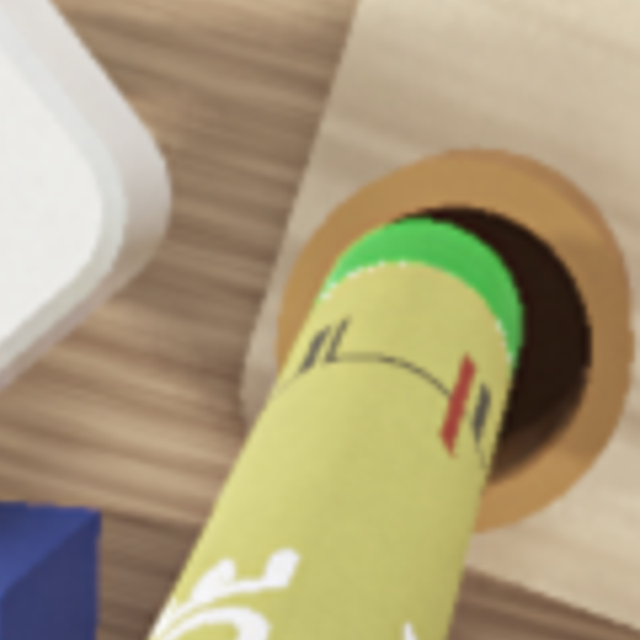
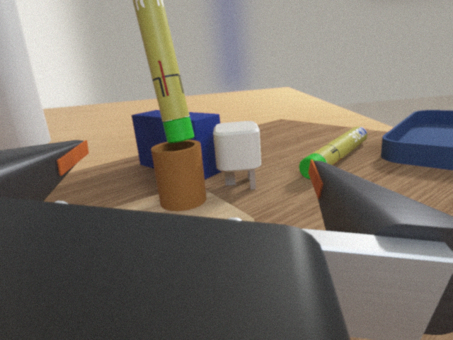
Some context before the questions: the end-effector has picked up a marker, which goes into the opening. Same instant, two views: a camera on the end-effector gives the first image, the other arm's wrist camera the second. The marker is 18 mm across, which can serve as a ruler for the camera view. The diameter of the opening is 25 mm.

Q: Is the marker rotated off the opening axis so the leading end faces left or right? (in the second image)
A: Right
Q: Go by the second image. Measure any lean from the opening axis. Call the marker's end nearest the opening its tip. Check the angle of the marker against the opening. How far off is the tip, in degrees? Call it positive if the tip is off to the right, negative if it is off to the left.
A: +6°
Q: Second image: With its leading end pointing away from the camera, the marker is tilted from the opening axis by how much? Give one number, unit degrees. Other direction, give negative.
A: -10
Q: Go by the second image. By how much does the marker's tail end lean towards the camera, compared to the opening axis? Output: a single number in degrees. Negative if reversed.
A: -10
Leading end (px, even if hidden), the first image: (421, 322)
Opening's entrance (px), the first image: (453, 352)
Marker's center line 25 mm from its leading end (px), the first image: (388, 410)
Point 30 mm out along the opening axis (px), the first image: (432, 388)
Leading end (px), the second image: (181, 140)
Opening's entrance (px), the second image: (176, 146)
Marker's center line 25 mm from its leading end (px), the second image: (172, 102)
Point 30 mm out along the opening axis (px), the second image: (169, 100)
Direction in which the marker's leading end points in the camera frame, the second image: [0.21, 0.96, 0.17]
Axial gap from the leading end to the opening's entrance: 3.2 mm
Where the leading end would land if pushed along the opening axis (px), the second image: (181, 145)
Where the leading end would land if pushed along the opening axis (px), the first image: (423, 319)
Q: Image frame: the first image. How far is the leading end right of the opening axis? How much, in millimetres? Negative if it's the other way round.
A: -2.8
